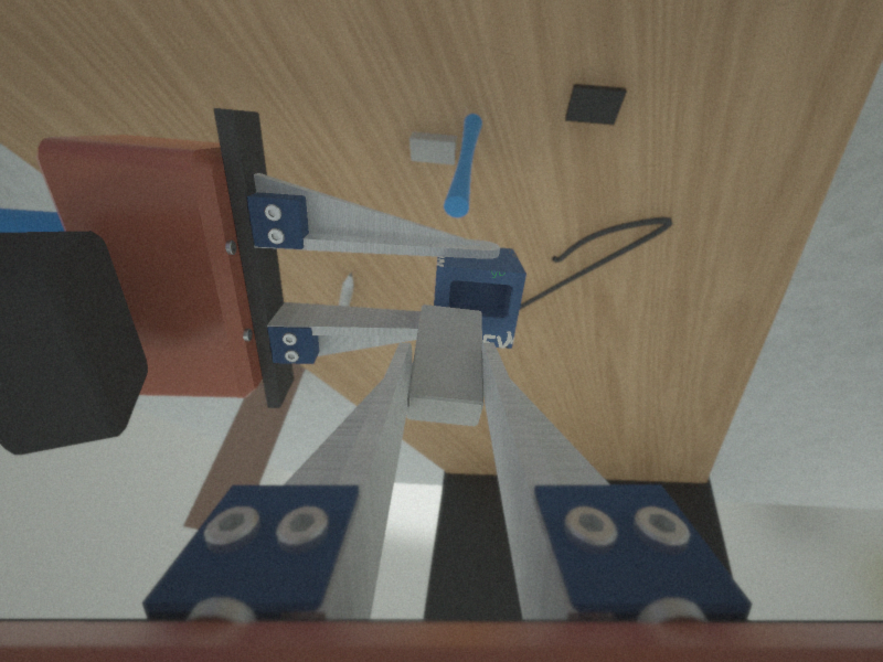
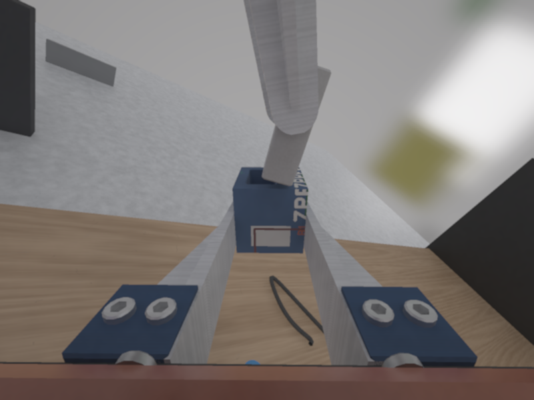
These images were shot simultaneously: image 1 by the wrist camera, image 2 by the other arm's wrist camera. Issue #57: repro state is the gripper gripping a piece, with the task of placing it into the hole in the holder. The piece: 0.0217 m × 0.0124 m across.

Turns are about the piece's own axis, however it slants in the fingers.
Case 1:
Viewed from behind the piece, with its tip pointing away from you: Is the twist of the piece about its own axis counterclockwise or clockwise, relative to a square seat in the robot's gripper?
Clockwise
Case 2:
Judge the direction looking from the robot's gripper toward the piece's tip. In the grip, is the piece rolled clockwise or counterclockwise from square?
Clockwise
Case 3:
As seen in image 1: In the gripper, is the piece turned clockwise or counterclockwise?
Clockwise
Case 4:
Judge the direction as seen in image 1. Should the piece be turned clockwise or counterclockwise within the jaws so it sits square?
Counterclockwise
